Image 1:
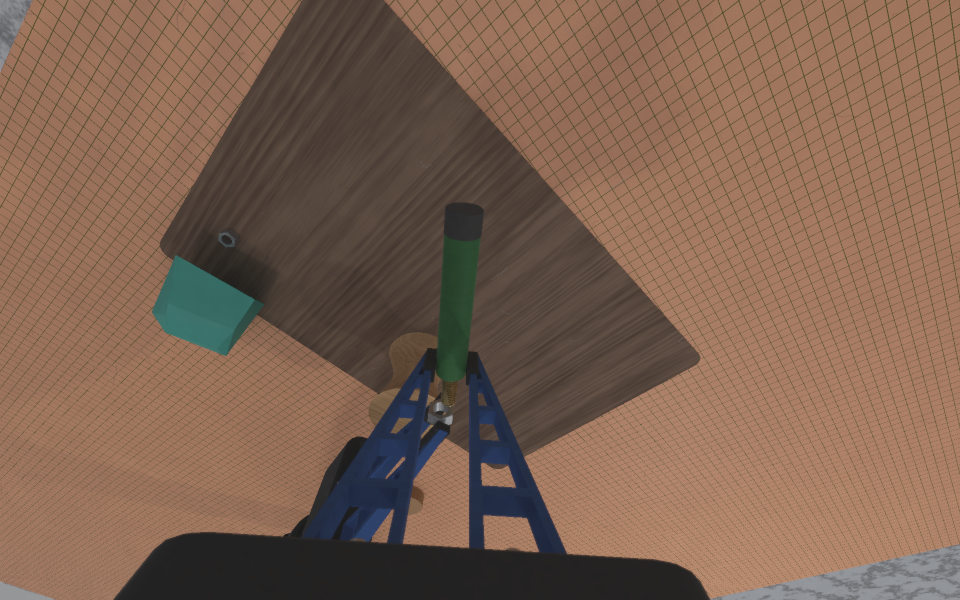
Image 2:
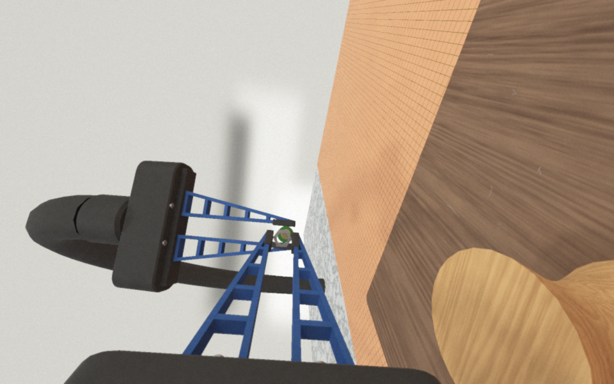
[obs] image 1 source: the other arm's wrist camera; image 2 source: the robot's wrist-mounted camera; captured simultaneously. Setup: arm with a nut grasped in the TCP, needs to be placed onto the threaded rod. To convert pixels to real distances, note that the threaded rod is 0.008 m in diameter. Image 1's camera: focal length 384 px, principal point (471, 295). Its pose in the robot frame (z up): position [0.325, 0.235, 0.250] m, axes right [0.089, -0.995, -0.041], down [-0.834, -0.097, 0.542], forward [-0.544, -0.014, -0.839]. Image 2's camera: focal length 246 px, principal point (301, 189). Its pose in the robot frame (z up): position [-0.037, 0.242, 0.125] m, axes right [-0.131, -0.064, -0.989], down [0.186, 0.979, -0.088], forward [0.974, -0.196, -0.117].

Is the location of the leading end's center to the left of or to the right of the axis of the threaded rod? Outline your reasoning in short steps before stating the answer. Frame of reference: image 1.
Leading end at (441, 408), threaded rod at (448, 401)
Gap along the axis ≈ 2.6 mm
Pushed straight on, it lands at (441, 404)
Its miss has a component of 6.8 px to the left
Scale that way ≈ 1.91 px/mm
Offset = 6.8 / 1.91 = 3.6 mm
=> left
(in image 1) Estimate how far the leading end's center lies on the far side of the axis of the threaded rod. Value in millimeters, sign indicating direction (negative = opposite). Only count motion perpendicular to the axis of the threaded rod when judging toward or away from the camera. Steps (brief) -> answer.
Leading end at (441, 408), threaded rod at (448, 401)
Gap along the axis ≈ 2.6 mm
Pushed straight on, it lands at (441, 404)
Its miss has a component of 3.8 px nearer to the camera
Scale that way ≈ 1.42 px/mm
Offset = 3.8 / 1.42 = 2.7 mm
=> -2.7
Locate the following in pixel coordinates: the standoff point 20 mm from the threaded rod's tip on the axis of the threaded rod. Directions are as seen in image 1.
(446, 427)
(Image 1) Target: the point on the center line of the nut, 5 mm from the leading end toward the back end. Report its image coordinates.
(440, 414)
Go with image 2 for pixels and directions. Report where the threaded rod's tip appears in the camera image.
(285, 234)
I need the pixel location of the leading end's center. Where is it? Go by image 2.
(282, 238)
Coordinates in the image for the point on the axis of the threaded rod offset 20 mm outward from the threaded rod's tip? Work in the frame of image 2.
(286, 233)
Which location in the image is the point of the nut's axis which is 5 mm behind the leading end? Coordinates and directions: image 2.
(282, 238)
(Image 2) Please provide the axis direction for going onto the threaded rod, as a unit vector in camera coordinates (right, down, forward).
[-0.07, 0.19, 0.98]
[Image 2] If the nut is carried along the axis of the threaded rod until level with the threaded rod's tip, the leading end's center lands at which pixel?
(282, 238)
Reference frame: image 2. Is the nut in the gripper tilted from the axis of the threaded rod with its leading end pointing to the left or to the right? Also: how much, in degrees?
left, 3°
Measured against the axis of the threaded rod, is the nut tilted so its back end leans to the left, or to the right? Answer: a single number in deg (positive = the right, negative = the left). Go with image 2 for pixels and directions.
3
